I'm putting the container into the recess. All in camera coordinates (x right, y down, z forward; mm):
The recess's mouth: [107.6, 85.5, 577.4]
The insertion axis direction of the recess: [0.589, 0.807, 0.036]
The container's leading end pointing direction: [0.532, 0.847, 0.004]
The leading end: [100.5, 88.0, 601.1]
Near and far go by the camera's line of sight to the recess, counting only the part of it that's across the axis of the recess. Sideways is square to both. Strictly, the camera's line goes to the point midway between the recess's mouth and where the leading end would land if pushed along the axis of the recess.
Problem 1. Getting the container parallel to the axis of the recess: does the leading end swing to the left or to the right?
Right
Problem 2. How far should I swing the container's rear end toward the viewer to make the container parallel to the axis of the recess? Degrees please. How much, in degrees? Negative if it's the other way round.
2.0
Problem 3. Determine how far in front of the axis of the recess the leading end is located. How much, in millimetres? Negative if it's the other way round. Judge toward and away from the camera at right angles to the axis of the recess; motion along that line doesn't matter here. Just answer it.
-23.3
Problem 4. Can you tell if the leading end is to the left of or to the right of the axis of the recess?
Left
